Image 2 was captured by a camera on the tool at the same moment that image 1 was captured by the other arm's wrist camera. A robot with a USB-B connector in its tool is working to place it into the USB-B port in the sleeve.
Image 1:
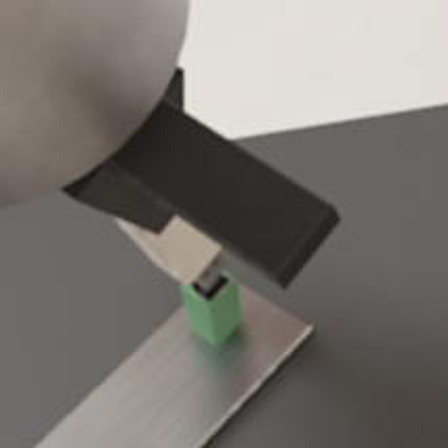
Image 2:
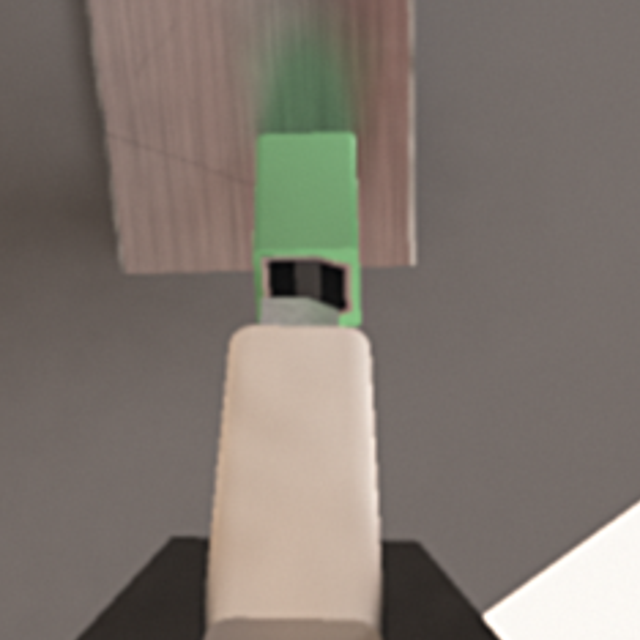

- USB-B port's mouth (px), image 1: (208, 283)
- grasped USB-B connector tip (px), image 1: (207, 269)
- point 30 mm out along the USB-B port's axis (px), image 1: (195, 203)
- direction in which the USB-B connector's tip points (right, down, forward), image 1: [0.22, 0.36, 0.91]
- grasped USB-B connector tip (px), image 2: (299, 335)
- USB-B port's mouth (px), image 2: (307, 289)
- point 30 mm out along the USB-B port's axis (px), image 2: (308, 546)
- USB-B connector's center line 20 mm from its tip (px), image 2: (297, 447)
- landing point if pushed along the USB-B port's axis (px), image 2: (300, 286)
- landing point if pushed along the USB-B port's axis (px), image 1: (209, 286)
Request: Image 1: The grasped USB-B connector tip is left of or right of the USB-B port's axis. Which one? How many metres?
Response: 0.000 m
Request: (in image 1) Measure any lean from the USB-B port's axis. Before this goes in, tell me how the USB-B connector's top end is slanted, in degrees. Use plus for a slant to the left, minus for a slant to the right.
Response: +15°
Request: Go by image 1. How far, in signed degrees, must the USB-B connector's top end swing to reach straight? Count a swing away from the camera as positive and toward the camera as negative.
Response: +13°
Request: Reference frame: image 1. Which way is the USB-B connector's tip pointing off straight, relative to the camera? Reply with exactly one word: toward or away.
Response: away
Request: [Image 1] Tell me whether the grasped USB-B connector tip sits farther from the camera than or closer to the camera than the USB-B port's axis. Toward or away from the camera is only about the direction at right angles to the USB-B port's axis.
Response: closer
